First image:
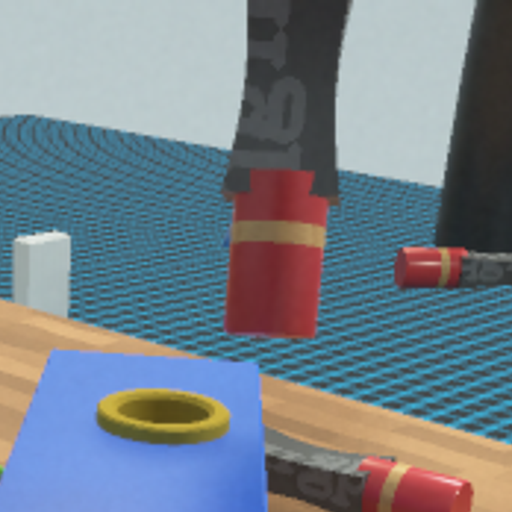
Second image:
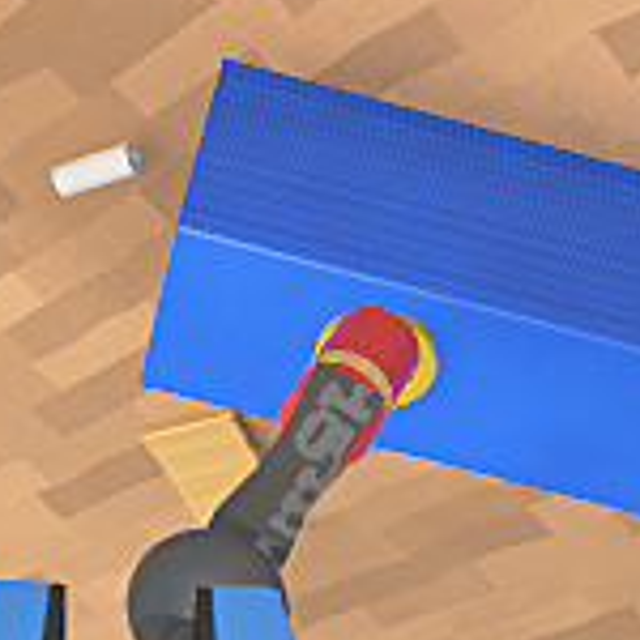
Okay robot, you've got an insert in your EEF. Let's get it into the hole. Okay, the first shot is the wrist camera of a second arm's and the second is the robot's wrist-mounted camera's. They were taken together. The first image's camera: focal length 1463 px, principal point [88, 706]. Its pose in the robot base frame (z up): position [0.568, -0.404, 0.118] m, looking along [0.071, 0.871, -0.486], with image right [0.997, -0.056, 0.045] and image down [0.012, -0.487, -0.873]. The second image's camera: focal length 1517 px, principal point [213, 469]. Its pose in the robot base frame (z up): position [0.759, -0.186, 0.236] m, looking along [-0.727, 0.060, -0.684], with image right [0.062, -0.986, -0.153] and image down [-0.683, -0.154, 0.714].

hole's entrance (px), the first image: [163, 407]
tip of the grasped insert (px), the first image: [268, 335]
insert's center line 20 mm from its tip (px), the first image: [281, 191]
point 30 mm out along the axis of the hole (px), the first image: [178, 196]
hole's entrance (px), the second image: [375, 365]
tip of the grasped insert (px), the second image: [379, 342]
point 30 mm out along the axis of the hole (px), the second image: [358, 500]
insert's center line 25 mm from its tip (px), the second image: [315, 441]
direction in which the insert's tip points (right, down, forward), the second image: [0.43, -0.61, 0.67]
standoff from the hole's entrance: 1.10 cm
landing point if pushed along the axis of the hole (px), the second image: [385, 295]
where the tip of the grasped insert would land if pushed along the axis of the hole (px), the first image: [261, 409]
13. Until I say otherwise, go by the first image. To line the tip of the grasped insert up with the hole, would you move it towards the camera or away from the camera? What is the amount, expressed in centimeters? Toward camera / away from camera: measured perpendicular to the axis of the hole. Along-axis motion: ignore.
towards, 0.28 cm
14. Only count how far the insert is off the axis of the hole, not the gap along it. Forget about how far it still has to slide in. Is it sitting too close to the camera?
No
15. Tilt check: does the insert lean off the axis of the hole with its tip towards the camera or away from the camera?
towards
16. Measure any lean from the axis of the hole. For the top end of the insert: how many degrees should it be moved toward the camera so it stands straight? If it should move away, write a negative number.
+17°
